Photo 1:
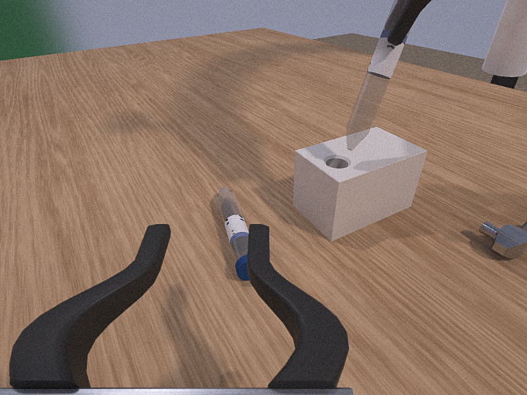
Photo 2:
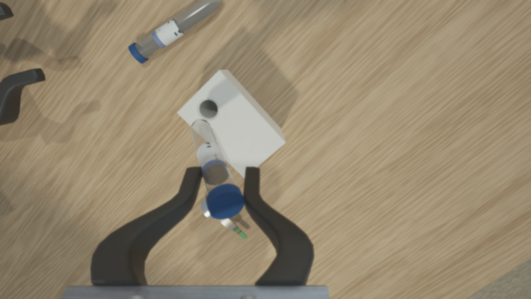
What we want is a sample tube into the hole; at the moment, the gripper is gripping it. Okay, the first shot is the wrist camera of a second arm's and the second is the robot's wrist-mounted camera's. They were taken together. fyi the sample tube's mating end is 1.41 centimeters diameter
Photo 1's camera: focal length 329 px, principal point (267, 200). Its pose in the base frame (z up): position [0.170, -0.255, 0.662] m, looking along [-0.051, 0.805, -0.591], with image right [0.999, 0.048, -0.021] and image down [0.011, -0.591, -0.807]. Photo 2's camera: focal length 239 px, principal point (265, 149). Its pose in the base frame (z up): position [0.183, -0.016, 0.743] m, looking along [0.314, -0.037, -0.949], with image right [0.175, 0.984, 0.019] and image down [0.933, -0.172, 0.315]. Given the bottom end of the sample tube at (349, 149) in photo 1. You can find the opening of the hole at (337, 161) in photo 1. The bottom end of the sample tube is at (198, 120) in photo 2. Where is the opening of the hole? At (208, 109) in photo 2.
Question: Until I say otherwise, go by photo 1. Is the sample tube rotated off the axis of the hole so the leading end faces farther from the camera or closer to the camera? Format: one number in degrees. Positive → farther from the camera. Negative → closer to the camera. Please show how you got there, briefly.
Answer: If it were straight, the sample tube would be seen about 63° from end-on
It's seen about 85° from end-on
Its tail end leans 85 - 63 = 22° farther from the camera, so its leading end points closer to the camera
=> -22

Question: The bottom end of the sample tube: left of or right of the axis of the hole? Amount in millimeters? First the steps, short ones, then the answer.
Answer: Leading end at (349, 149), hole at (337, 161)
Gap along the axis ≈ 12.1 mm
Pushed straight in, it lands at (347, 166)
Its miss has a component of 10.5 px right
Scale that way ≈ 1.57 px/mm
Offset = 10.5 / 1.57 = 6.7 mm
=> 6.7 mm right

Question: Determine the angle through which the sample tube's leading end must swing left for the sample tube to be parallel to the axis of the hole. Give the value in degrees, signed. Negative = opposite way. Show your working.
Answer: Leading end at (349, 149)
50 mm back along its center line: (382, 66)
If it were straight, that would be at (361, 65)
The difference has a component of 22.2 px right
At about 1.87 px/mm, that's 22.2 / 1.87 = 11.9 mm
Its tail end leans asin(11.9 / 50) = 14° that way, so its leading end points left
=> -14

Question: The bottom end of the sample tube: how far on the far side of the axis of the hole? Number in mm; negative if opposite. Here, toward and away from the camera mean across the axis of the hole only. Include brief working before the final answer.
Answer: Photo 1: leading end at (349, 149), hole at (337, 161)
Photo 2: leading end at (198, 120), hole at (208, 109)
Let g be the gap along the axis, d the offset away from photo 1's camera, and s the offset to the right in photo 1
s ≈ 6.7 mm
In photo 1 it looks 8.0 mm out along the axis: 0.87 g + 0.48 d - 0.01 s = 8.0
In photo 2 it looks 11.1 mm out along the axis: 0.26 g - 0.78 d + 0.57 s = 11.1
Solving: g = 12.2 mm, d = -5.3 mm
=> -5.3

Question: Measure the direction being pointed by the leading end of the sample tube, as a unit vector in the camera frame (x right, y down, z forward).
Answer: [-0.30, 0.90, 0.31]

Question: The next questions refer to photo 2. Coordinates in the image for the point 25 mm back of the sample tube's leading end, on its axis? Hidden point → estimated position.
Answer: (203, 136)

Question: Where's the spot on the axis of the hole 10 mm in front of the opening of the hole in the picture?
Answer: (205, 111)

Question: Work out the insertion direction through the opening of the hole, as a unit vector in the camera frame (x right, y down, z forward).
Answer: [-0.02, -0.32, 0.95]

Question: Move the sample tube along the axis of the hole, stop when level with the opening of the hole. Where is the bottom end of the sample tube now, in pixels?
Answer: (202, 117)
